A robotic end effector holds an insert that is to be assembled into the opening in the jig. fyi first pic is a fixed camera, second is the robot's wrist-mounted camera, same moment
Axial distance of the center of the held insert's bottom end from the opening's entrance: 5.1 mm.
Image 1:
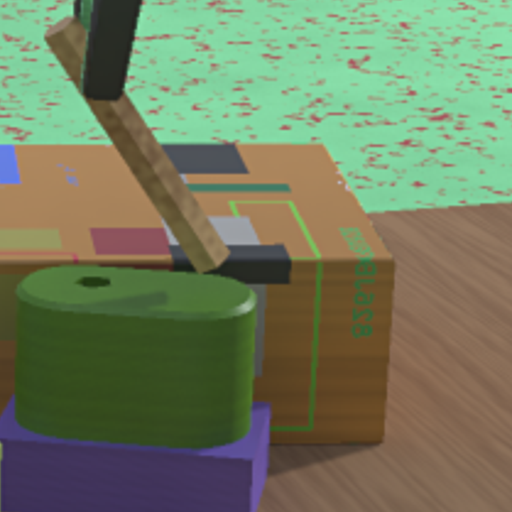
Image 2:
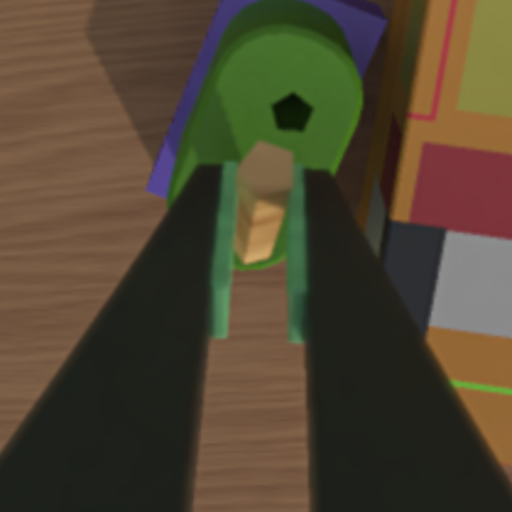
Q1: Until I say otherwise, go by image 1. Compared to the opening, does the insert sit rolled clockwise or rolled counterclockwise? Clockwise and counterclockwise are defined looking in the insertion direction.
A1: Counterclockwise

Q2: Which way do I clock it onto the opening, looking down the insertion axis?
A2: Clockwise

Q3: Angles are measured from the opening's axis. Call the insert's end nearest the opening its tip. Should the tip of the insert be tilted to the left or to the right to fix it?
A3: The tip should be tilted to the left.

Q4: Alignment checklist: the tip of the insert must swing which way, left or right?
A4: left

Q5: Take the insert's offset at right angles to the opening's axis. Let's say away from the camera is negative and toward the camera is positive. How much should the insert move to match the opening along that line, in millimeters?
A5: -1.4 mm
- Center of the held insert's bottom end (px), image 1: [213, 261]
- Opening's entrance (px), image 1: [93, 282]
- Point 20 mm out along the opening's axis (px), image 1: [95, 180]
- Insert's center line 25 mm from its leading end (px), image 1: [143, 155]
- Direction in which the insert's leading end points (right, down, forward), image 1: [0.54, 0.76, 0.36]
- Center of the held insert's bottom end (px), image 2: [251, 243]
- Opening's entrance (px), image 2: [291, 113]
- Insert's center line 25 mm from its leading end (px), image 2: [257, 214]
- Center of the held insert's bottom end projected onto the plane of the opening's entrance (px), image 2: [252, 231]
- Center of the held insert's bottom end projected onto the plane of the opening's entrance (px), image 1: [212, 287]
